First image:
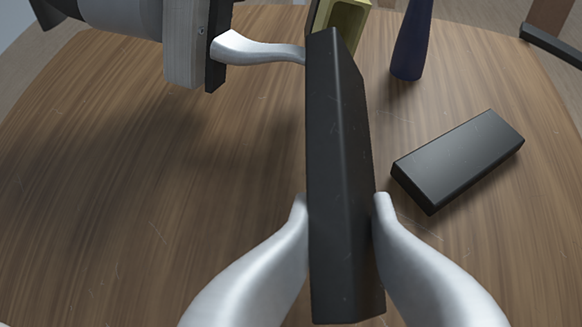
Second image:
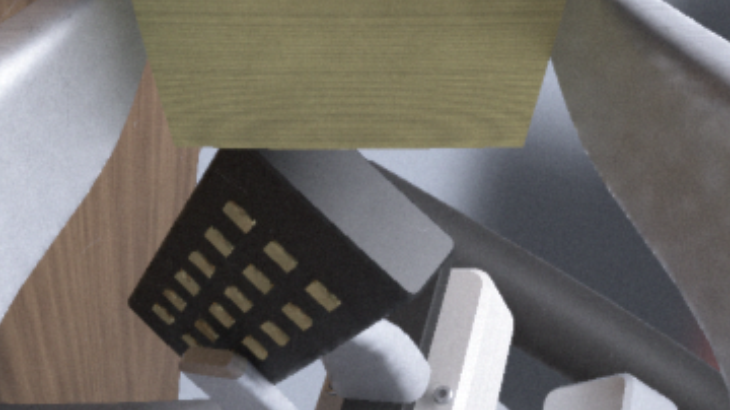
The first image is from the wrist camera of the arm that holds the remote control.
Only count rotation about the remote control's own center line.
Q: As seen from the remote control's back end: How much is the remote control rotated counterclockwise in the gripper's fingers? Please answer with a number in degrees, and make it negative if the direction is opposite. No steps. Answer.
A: 20
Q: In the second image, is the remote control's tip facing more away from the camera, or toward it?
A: Toward
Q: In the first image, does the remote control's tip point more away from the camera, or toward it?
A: Away
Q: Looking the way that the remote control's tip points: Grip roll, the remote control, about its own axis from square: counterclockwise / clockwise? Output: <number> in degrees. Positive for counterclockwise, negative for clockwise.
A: 20
